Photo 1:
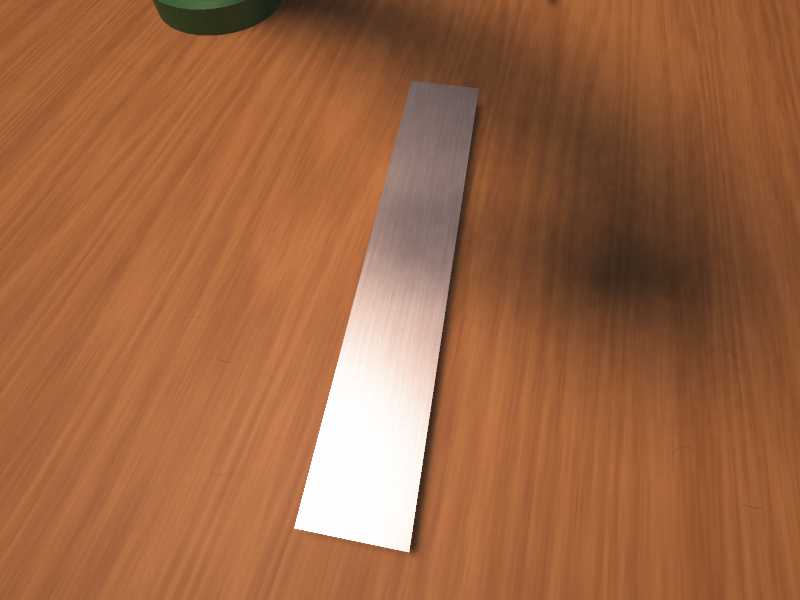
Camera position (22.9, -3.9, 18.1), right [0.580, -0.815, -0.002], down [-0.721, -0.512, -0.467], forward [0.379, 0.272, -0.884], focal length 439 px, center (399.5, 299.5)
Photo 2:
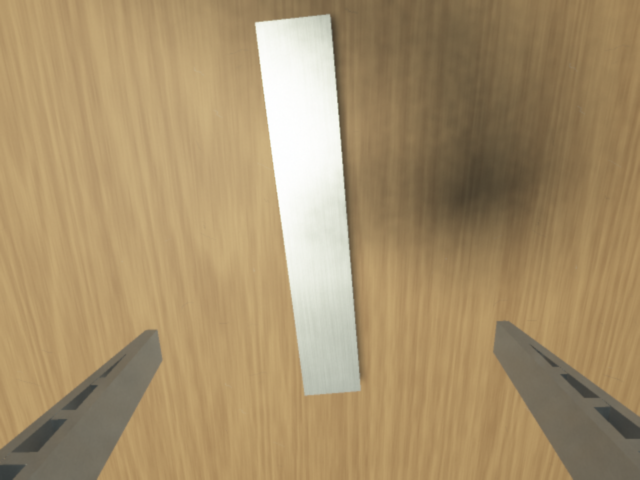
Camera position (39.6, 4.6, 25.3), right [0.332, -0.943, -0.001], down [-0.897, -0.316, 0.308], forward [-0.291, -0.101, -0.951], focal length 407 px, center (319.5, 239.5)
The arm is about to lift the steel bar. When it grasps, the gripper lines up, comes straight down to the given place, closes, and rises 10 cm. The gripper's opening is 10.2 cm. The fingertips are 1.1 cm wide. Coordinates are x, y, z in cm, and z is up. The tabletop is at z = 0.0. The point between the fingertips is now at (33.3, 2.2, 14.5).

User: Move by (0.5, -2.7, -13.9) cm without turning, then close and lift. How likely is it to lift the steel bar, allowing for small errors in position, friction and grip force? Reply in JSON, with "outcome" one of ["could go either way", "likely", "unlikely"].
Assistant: {"outcome": "could go either way"}

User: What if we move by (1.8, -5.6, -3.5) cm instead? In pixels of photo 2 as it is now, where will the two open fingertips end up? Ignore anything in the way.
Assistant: (346, 298) and (609, 292)

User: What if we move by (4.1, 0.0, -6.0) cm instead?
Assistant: (235, 185) and (481, 178)

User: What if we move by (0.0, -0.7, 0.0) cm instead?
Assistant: (182, 350) and (515, 342)
